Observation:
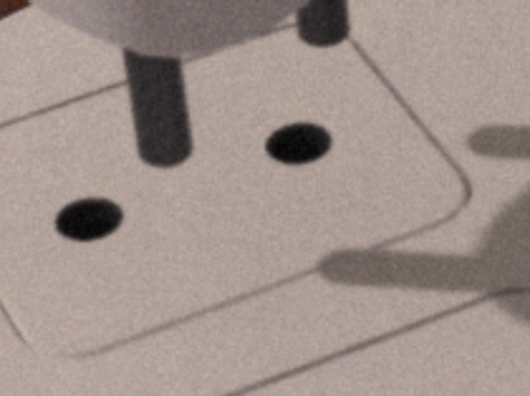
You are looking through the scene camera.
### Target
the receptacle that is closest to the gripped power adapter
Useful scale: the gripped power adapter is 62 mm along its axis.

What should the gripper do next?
Turn the gripped power adapter 24.3° clockwise, as seen from its back end. Move the gripped power adapter 5.3 mm left and 3.2 mm away from the camera. Then guide it straight in.
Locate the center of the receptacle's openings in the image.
[195, 181]
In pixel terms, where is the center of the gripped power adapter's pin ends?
[246, 94]
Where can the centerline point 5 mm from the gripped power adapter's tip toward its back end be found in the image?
[240, 43]
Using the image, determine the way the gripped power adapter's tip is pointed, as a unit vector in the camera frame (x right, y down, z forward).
[0.01, 0.68, 0.73]
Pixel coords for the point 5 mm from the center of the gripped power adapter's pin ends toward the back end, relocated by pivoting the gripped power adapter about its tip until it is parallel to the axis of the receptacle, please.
[239, 43]
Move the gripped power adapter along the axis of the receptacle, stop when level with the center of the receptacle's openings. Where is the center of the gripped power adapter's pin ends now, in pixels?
[262, 195]
